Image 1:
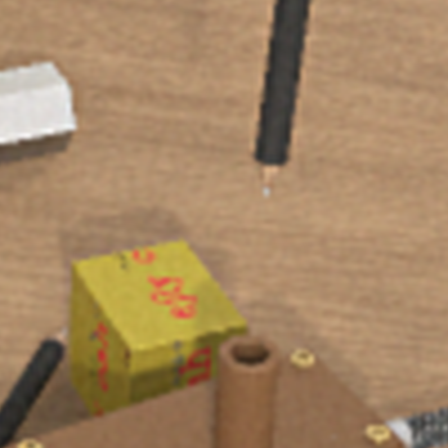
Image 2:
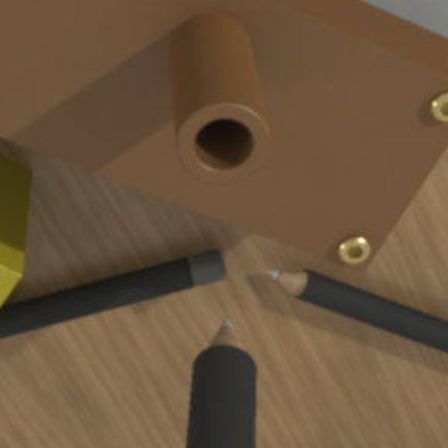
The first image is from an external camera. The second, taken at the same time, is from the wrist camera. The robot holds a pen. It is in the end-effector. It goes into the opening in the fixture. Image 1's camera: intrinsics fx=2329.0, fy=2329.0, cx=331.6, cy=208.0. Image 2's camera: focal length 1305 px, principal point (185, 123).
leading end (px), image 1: (265, 194)
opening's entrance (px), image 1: (249, 352)
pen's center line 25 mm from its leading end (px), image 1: (278, 104)
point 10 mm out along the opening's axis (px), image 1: (251, 321)
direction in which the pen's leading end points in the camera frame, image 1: [-0.14, 0.88, 0.46]
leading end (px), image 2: (227, 321)
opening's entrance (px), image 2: (223, 145)
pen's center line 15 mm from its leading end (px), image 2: (223, 394)
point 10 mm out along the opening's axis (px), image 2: (228, 176)
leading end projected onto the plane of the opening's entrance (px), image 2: (205, 148)
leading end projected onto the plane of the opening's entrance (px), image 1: (254, 345)

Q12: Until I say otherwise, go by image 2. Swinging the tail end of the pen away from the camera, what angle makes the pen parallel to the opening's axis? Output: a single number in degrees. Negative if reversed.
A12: +1

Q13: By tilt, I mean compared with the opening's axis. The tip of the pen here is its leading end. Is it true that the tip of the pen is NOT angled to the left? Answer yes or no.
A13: yes

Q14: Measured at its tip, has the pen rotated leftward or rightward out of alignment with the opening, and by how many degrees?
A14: Rightward, 6°

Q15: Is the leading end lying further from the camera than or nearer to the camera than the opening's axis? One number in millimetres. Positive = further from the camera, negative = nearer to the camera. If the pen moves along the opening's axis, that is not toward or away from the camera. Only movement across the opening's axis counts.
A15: +0.1
